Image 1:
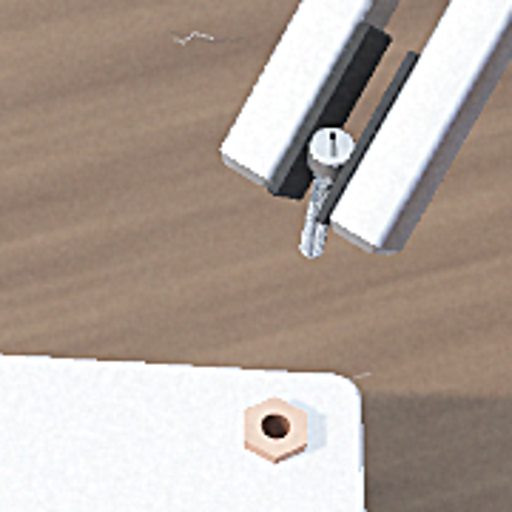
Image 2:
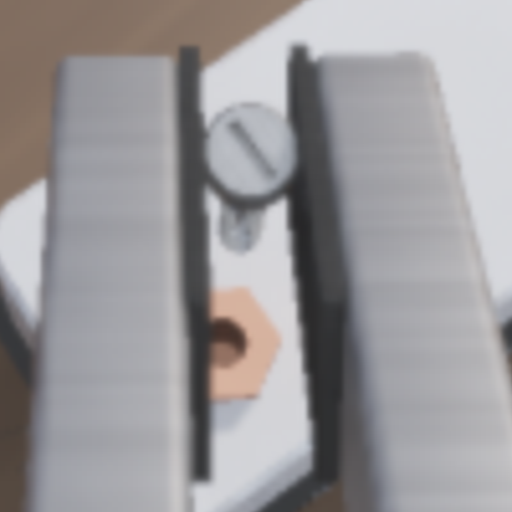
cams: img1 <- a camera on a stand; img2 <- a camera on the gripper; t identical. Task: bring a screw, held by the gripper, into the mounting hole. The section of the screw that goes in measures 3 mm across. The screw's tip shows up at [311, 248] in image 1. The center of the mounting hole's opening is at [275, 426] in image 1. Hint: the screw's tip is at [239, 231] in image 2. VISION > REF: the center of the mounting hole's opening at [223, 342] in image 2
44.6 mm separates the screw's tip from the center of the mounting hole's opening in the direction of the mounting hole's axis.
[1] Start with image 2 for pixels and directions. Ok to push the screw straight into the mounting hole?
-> Yes. It's lined up and straight, so slide it straight in.
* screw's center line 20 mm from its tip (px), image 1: [331, 153]
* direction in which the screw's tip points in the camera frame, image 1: [-0.25, 0.44, 0.86]
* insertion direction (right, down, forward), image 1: [-0.24, 0.44, 0.87]
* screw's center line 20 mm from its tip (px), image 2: [250, 157]
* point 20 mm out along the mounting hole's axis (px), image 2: [229, 299]
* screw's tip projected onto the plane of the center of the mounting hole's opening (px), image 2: [222, 342]
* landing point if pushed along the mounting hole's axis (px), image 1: [276, 426]
